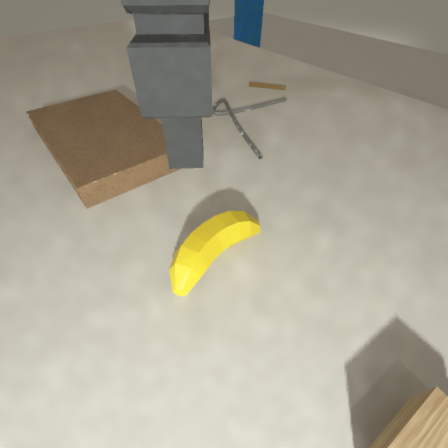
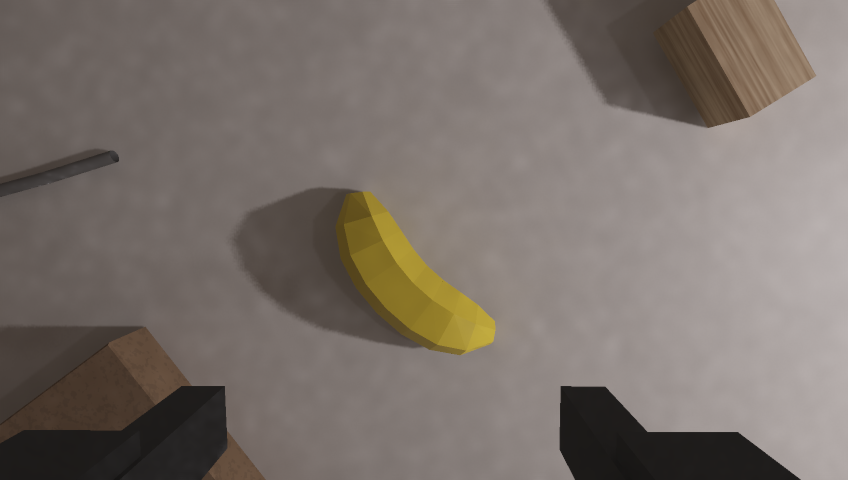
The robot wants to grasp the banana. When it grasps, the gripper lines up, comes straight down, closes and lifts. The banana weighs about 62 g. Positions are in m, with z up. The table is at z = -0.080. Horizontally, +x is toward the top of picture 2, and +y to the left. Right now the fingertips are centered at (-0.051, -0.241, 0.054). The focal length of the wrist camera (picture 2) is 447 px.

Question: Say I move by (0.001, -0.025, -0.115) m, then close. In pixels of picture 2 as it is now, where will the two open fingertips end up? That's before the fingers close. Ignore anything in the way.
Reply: (381, 305) and (544, 304)

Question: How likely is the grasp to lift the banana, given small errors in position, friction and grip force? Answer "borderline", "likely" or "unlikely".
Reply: unlikely

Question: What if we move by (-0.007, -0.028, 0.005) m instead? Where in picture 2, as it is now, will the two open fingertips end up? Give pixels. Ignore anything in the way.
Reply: (337, 454) and (687, 456)

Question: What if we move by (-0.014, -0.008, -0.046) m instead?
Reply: (310, 391) and (543, 391)

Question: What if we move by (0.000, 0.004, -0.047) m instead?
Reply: (275, 351) and (508, 351)

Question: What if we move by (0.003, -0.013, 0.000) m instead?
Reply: (278, 407) and (613, 407)

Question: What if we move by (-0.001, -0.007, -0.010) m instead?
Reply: (270, 402) and (575, 402)

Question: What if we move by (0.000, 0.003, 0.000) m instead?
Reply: (213, 416) and (546, 417)

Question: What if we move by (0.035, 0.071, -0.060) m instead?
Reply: (108, 248) and (323, 247)
